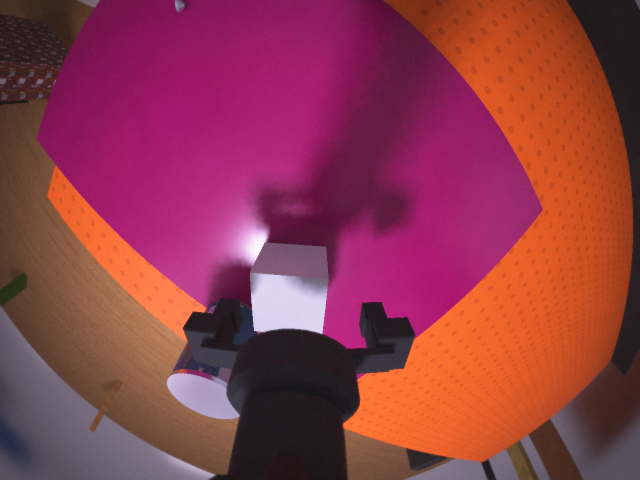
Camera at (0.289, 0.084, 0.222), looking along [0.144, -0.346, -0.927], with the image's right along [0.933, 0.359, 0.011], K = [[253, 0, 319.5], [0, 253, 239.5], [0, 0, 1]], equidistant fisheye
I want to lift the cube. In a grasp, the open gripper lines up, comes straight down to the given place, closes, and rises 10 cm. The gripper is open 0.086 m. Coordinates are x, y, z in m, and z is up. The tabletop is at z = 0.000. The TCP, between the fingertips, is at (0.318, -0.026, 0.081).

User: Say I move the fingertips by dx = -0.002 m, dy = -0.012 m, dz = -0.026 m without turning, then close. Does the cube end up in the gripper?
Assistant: Yes

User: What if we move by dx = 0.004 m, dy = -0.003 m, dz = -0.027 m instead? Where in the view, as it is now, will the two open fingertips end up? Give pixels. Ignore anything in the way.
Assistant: (253, 294) and (358, 296)

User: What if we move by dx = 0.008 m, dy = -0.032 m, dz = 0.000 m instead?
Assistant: (244, 342) and (352, 345)
